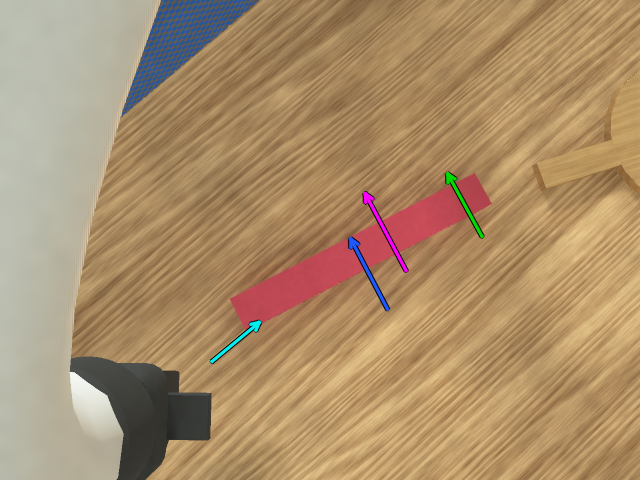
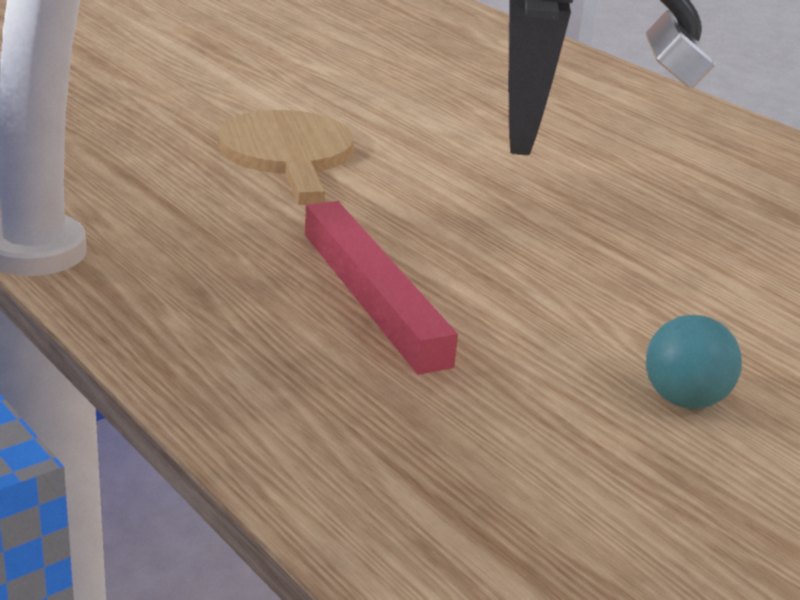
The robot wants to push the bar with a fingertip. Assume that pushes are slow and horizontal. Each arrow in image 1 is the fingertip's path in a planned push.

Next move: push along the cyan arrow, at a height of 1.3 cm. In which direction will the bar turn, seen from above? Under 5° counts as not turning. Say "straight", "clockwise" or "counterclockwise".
straight
